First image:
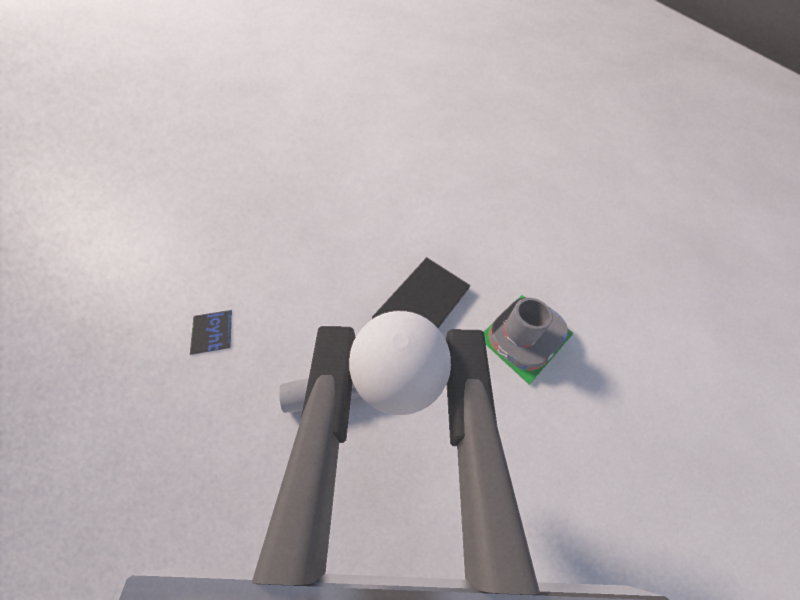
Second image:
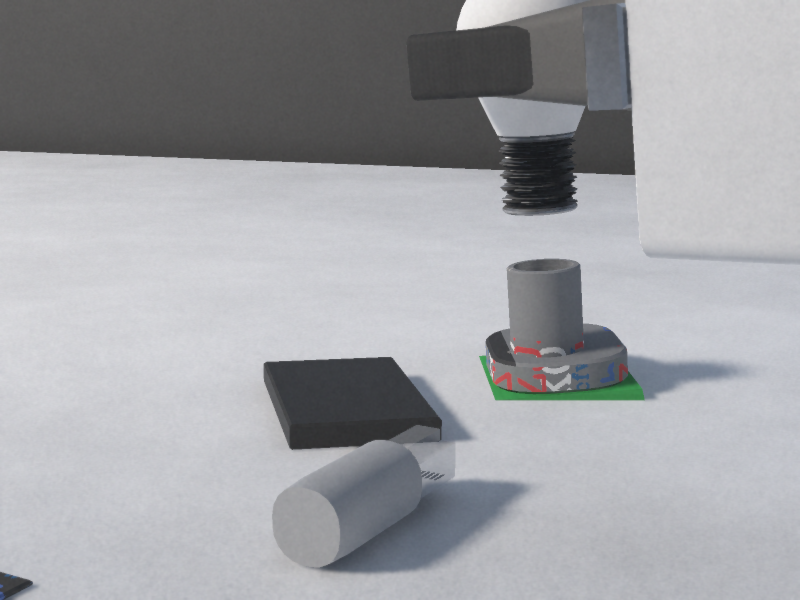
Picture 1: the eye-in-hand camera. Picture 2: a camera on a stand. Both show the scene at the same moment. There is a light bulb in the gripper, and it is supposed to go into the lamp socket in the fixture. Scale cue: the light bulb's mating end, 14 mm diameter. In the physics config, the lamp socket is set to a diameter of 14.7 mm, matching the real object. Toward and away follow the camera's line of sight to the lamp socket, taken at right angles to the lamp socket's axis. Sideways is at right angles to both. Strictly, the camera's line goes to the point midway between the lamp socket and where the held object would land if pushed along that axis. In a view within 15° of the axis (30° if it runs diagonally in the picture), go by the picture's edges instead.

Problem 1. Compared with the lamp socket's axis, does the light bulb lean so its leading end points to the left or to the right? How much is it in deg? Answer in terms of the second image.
0°

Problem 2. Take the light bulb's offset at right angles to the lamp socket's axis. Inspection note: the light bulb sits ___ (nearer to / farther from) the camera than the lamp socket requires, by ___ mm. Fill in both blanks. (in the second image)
Nearer to, 80.8 mm

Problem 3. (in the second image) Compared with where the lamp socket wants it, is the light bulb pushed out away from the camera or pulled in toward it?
Pulled in
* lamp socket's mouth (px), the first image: (533, 312)
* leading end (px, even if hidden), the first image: (399, 394)
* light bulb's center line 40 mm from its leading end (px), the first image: (400, 346)
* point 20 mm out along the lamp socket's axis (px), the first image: (549, 290)
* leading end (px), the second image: (540, 210)
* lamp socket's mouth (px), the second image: (543, 265)
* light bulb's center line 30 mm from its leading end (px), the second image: (532, 40)
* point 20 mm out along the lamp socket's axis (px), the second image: (539, 183)
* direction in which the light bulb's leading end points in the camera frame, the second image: [0.07, 0.98, 0.20]
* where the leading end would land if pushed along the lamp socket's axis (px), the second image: (546, 347)
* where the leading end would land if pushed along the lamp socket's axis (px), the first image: (398, 412)
